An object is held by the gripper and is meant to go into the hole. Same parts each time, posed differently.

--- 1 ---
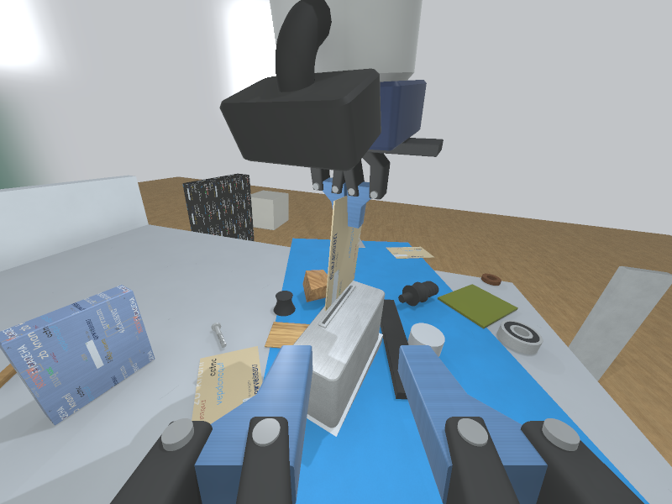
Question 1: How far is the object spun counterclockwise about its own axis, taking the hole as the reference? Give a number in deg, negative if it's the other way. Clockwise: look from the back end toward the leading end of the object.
0.0
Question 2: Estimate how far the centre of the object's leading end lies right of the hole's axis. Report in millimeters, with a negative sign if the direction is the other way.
1.6
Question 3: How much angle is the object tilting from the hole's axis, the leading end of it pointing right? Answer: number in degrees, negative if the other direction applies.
-3.9
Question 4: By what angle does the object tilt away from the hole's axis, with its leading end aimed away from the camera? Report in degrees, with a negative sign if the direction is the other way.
-4.5
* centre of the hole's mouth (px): x=338, y=302

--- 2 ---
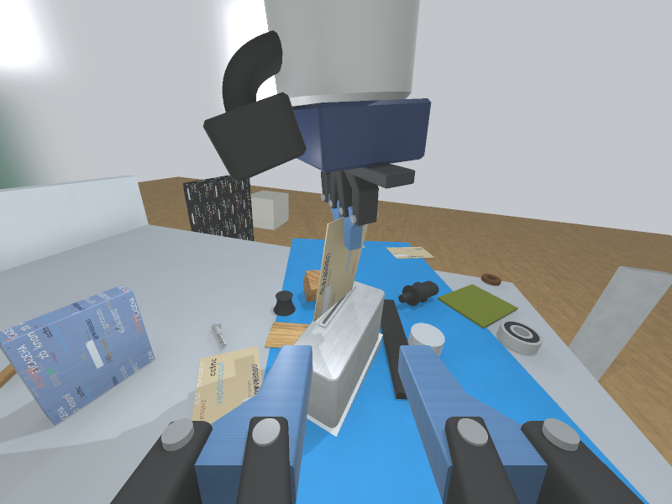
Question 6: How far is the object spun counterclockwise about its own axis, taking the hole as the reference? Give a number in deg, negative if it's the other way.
-9.0
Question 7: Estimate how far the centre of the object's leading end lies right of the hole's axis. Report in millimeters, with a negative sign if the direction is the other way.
-4.0
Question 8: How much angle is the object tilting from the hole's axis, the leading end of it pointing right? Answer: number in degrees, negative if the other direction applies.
-7.8
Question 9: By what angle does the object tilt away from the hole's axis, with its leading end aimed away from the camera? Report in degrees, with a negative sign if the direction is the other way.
1.4
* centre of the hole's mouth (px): x=338, y=302

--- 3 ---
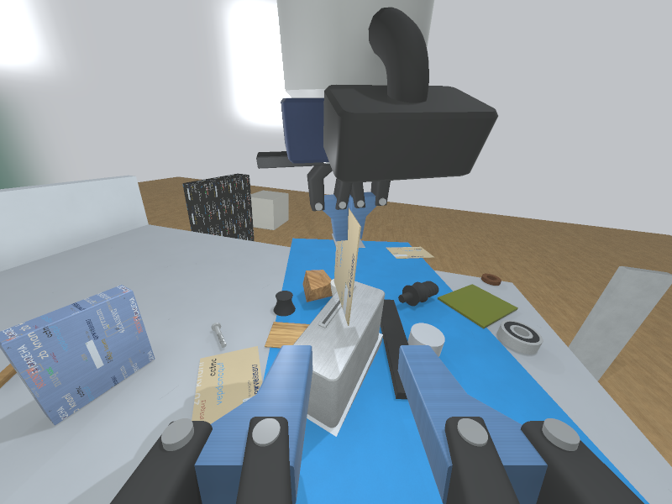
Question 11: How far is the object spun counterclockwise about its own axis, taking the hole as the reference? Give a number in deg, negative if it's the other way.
40.1
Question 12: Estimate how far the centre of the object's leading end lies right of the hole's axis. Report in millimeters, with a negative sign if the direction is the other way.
1.5
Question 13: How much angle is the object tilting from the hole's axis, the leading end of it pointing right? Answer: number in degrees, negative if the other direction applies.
-2.3
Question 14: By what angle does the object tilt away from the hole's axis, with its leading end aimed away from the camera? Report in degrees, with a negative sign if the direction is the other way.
1.7
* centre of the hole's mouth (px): x=338, y=302

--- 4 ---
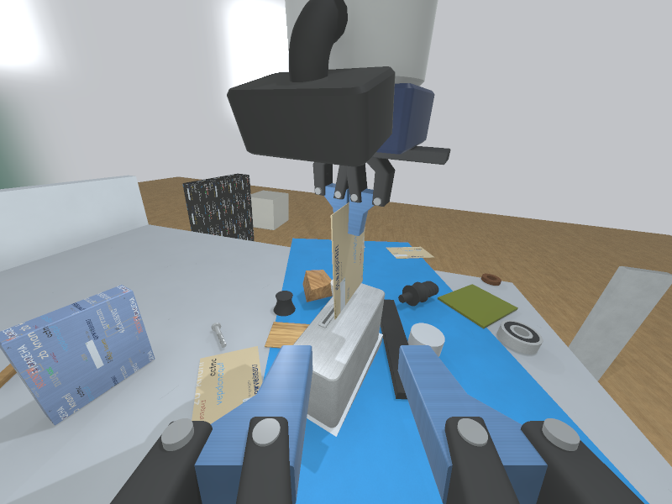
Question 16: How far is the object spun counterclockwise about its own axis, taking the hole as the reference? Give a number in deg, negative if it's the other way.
0.0
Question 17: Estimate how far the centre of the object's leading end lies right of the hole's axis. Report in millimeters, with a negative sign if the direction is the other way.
9.5
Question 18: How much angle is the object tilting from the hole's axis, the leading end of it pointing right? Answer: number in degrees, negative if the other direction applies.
2.1
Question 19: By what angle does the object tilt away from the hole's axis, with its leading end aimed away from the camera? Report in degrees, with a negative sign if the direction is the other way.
0.0
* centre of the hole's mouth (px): x=338, y=302

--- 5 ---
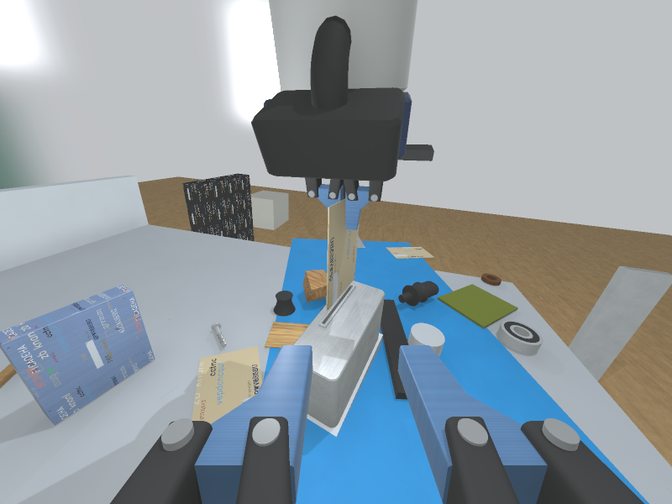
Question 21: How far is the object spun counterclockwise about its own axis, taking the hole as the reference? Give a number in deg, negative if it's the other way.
0.1
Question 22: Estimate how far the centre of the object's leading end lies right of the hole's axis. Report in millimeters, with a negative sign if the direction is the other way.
2.4
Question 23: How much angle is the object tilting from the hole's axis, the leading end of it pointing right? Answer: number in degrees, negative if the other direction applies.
-1.0
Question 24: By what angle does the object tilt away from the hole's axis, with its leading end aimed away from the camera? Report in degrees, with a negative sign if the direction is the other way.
-3.5
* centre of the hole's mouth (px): x=338, y=302

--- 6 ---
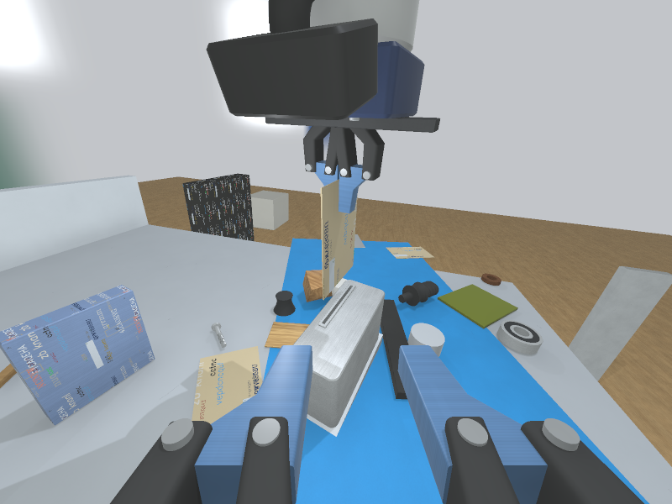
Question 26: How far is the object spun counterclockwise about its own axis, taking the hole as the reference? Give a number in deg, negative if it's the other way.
0.0
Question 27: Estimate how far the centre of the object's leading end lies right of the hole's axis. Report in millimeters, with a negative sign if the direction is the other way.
0.0
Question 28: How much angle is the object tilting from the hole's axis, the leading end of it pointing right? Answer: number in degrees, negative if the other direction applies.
0.0
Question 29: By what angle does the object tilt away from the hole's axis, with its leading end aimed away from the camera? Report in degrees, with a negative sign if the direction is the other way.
0.0
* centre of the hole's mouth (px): x=338, y=302

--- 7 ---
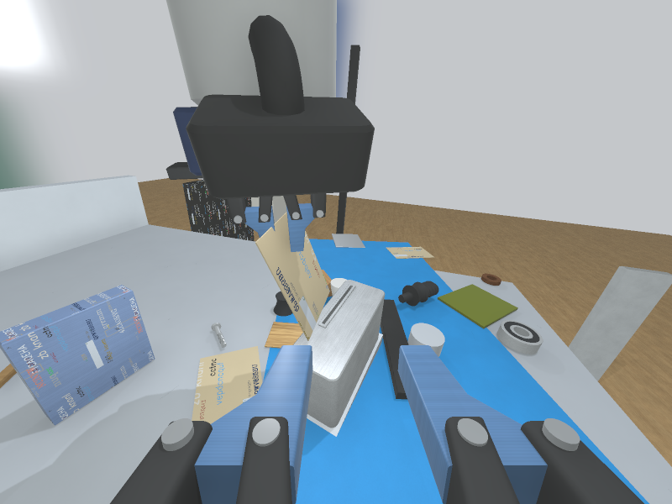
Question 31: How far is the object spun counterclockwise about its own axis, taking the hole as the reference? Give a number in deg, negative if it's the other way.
11.8
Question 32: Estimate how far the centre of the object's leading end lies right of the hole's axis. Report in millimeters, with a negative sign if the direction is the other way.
-16.1
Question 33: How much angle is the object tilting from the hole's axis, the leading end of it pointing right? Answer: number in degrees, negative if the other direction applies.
17.9
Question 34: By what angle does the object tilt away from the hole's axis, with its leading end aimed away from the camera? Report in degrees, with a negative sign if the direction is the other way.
-1.4
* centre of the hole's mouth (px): x=338, y=302

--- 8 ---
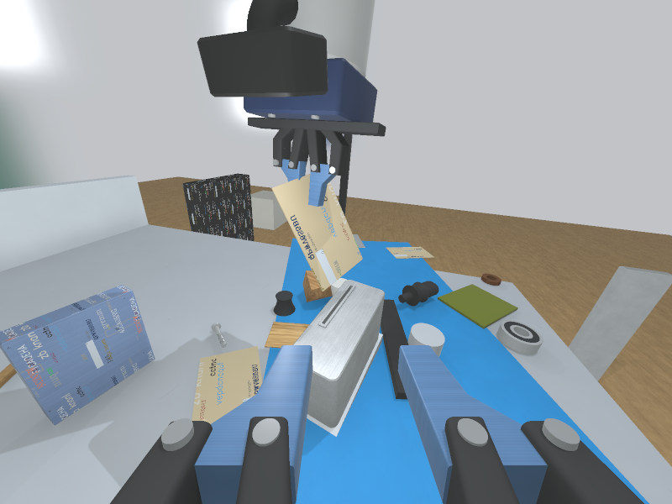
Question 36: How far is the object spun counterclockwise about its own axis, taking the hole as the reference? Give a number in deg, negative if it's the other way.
-13.9
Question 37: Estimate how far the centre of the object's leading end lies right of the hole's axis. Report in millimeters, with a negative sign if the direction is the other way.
4.0
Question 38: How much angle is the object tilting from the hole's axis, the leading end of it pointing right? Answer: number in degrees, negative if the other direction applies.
25.2
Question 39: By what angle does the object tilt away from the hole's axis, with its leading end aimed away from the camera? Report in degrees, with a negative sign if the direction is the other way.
-15.0
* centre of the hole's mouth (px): x=338, y=302
